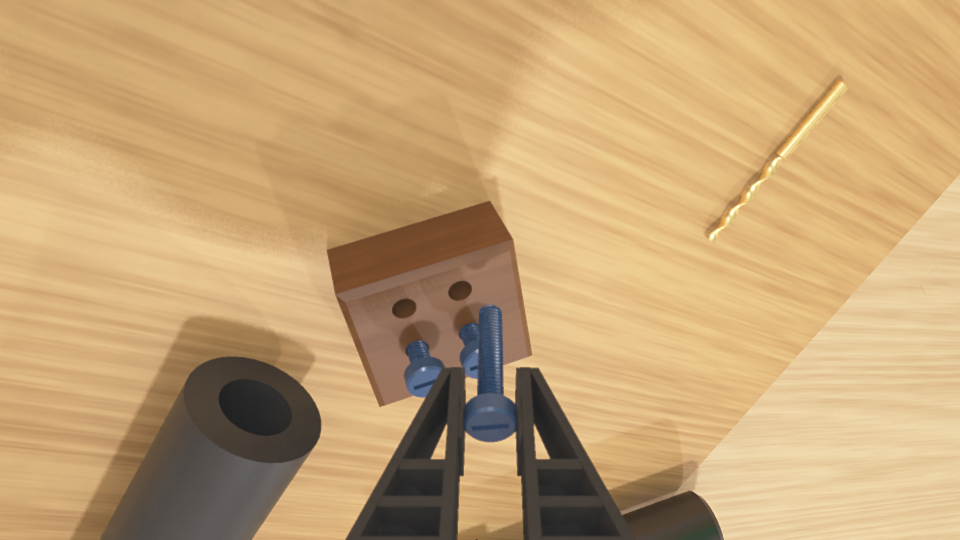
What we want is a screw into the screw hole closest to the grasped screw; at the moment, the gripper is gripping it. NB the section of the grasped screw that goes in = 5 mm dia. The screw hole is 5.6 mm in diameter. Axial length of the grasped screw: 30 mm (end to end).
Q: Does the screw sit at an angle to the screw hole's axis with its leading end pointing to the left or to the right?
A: right
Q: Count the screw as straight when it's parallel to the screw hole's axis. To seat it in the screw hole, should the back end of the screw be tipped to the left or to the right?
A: right
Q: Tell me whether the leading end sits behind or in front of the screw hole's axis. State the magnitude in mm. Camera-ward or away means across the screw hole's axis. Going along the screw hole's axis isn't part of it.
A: 2 mm in front
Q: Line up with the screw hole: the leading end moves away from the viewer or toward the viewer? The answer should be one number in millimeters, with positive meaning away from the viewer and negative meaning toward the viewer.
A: +2
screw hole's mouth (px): (460, 290)
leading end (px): (490, 312)
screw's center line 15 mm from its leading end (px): (490, 365)
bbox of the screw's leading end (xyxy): [479, 304, 501, 321]
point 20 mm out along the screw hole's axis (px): (485, 349)
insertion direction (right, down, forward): [-0.29, -0.56, 0.78]
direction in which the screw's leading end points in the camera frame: [0.00, -0.61, 0.79]
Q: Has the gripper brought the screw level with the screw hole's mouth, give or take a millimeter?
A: no
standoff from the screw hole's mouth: 13 mm
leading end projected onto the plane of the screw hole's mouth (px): (473, 278)
